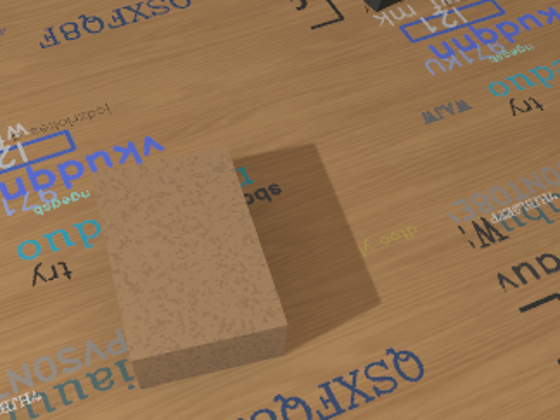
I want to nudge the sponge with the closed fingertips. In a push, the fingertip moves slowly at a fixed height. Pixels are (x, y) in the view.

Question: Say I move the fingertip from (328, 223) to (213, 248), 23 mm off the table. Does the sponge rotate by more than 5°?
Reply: No.
